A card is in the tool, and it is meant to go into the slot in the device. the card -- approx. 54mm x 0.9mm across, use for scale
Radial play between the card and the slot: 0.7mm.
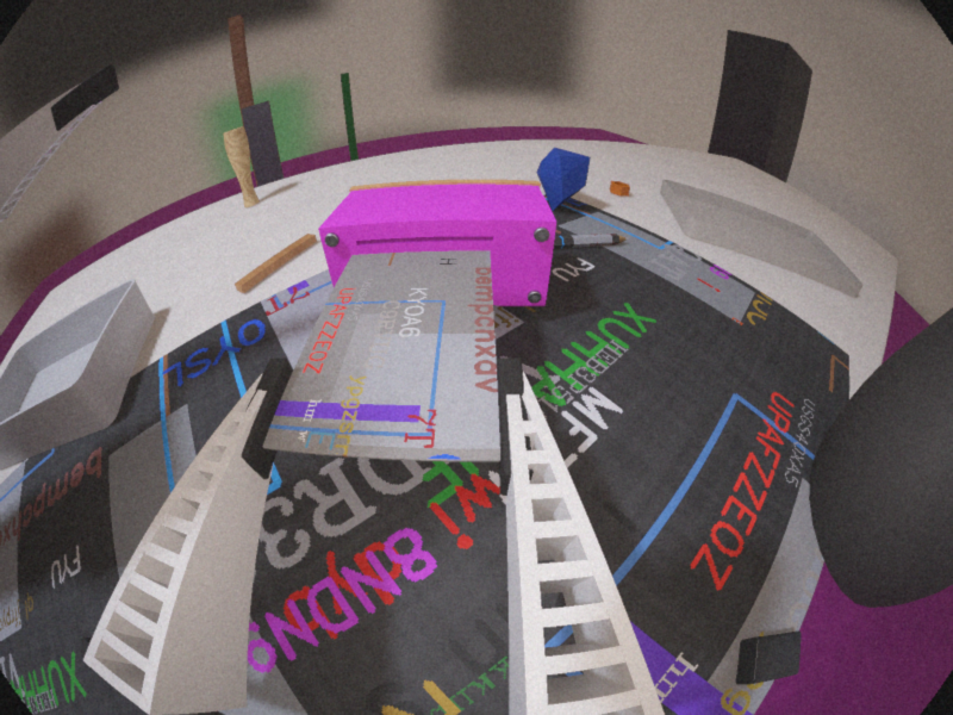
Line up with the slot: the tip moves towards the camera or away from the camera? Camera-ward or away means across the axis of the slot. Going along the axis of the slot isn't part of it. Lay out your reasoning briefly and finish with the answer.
Tip at (419, 252), slot at (423, 239)
Gap along the axis ≈ 6.6 mm
Pushed straight in, it lands at (421, 244)
Its miss has a component of 5.4 px away from the camera
Scale that way ≈ 2.21 px/mm
Offset = 5.4 / 2.21 = 2.4 mm
So: towards
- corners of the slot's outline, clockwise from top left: (356, 240), (493, 236), (493, 241), (357, 245)
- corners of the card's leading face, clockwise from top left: (355, 254), (486, 250), (486, 252), (356, 256)
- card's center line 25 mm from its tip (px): (409, 288)
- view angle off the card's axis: 29°
